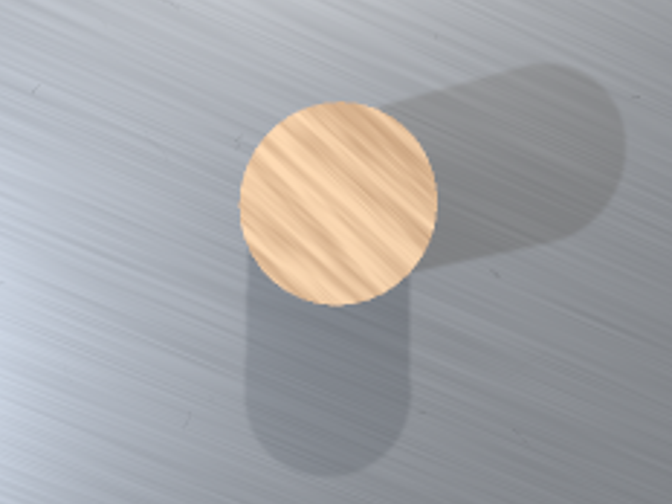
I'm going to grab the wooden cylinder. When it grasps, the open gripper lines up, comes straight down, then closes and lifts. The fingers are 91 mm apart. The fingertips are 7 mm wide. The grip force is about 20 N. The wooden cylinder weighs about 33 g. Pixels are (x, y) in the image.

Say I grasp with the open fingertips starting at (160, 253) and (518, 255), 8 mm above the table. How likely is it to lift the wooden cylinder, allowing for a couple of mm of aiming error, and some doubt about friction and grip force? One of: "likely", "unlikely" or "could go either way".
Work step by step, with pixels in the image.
Way in: clear.
The fingers overlap it by 31 mm from their tips.
Width at the pads: 39 mm
Once gripped, the pads press on it about 25° from head-on.
Weight: about 33 g
Center of mass: (333, 207), 12 mm horizontally from the middle of where it's gripped
The pads can hold that.
Answer: likely
